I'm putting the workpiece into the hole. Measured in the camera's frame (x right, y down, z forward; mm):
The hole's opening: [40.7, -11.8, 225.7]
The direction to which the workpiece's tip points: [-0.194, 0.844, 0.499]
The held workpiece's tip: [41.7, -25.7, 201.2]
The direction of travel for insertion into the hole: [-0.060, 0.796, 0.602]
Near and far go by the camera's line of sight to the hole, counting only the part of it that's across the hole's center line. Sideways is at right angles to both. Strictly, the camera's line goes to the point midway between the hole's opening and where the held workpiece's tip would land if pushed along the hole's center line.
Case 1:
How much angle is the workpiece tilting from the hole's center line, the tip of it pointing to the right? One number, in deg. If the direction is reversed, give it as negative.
-6
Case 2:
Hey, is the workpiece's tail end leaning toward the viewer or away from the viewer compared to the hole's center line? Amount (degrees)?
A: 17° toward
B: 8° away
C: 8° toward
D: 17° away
B
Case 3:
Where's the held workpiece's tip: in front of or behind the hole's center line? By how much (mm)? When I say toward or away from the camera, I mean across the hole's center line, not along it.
In front, 11 mm
